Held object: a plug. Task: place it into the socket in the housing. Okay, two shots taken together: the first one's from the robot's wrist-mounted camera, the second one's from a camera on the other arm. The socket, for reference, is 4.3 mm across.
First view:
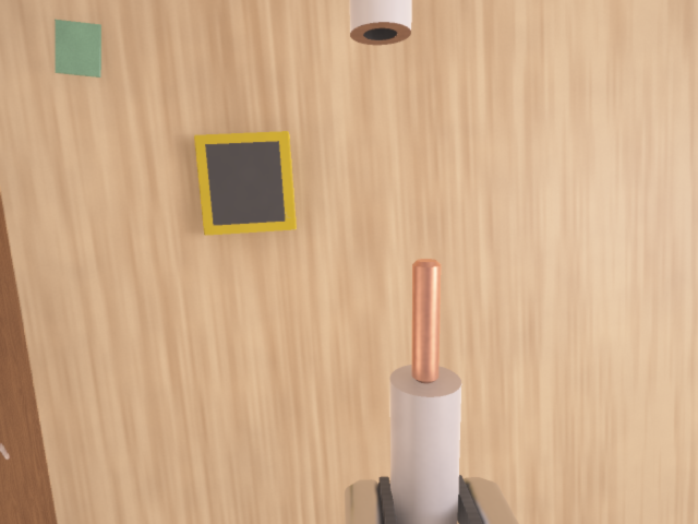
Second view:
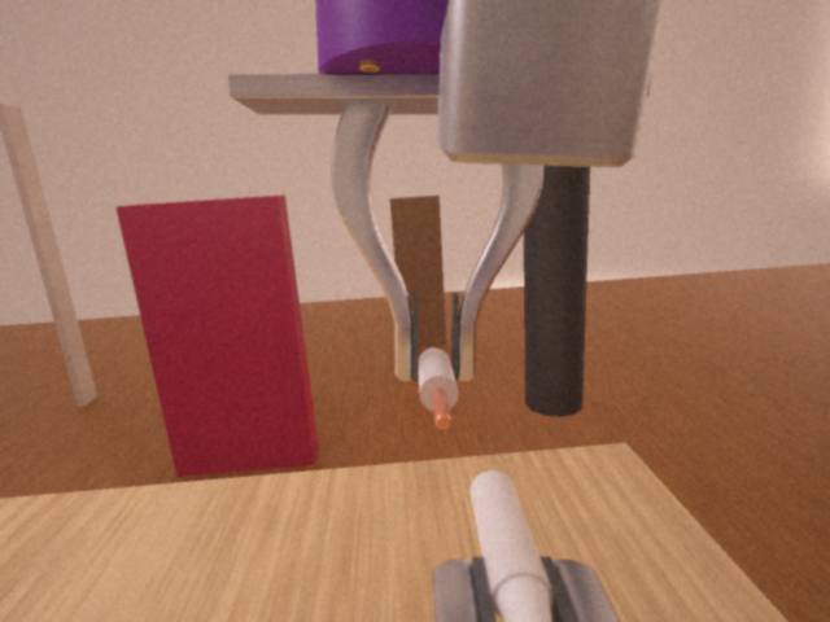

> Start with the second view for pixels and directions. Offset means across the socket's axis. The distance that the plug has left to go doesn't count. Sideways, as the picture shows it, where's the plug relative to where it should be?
Too far left
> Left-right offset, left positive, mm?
6.7 mm
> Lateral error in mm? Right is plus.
-6.7 mm
